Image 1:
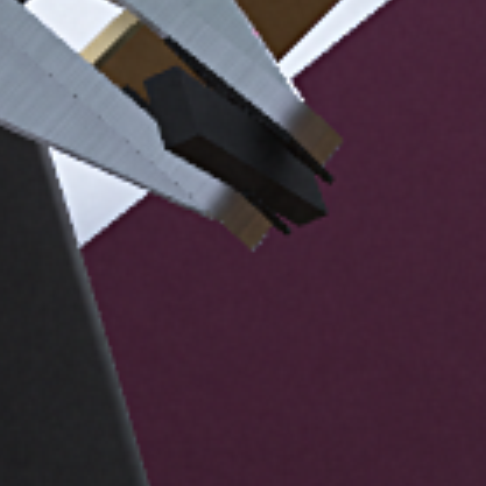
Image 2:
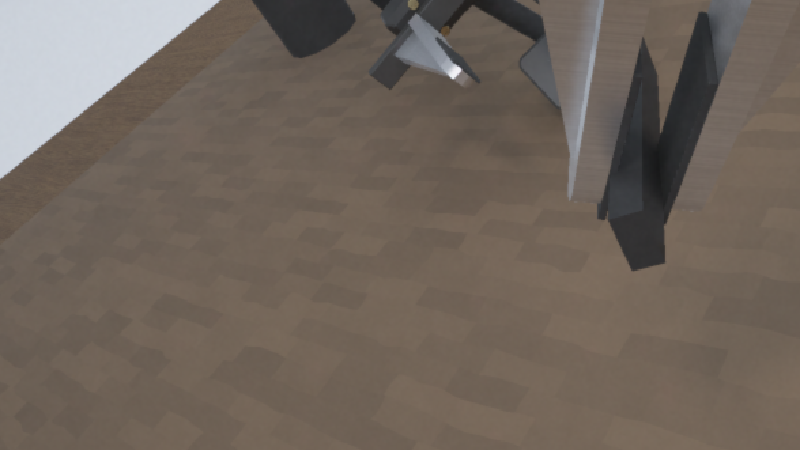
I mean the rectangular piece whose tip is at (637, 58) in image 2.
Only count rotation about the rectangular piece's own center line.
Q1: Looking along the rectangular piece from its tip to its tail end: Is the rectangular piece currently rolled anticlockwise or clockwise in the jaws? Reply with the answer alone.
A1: clockwise
